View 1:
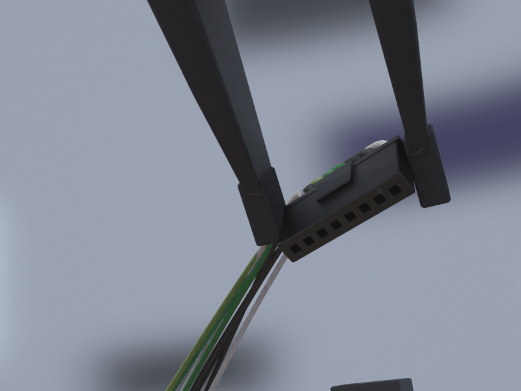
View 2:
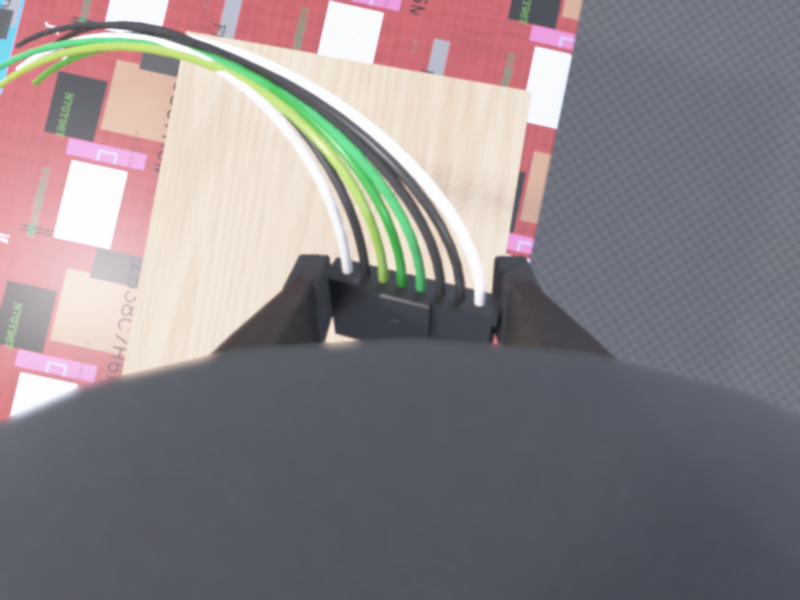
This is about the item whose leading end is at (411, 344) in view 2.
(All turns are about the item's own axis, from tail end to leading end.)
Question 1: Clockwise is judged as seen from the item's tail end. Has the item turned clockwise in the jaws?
yes
